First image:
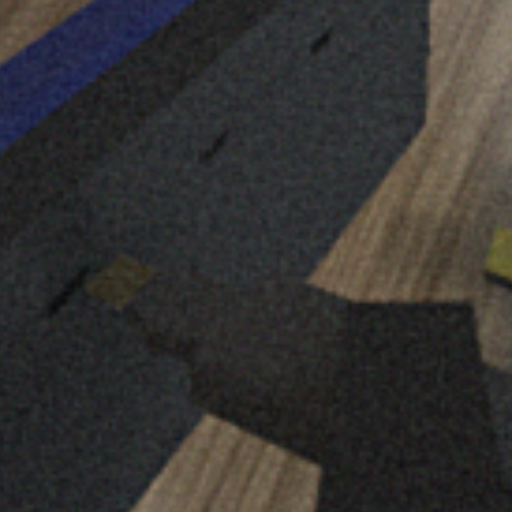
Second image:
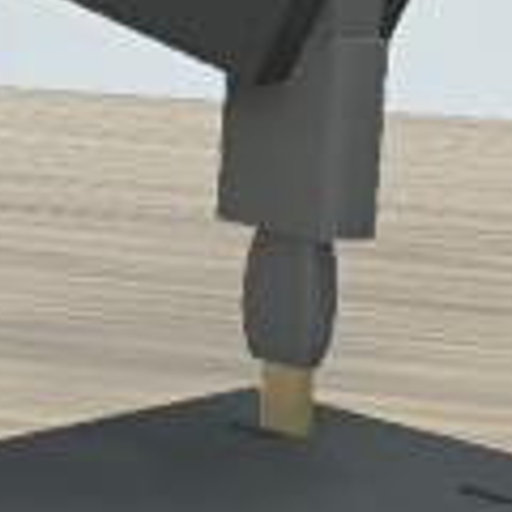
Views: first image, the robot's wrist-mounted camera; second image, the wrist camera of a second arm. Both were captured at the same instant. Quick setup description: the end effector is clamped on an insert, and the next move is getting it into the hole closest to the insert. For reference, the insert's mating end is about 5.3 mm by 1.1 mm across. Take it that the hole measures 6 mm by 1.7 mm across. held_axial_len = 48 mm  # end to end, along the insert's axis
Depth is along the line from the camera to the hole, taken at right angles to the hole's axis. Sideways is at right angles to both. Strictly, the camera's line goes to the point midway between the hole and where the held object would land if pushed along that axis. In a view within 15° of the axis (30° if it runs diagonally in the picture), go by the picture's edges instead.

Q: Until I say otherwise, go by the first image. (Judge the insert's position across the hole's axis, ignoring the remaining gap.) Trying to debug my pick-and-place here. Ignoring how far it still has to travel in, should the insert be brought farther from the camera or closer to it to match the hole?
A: Closer
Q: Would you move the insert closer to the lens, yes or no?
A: Yes
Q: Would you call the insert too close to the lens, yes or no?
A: No
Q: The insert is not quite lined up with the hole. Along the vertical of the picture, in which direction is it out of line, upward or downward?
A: Upward
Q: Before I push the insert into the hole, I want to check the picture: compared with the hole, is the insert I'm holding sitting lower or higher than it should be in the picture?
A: higher
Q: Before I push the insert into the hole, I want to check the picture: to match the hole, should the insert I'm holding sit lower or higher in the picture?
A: lower
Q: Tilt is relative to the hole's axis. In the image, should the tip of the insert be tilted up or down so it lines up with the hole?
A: up
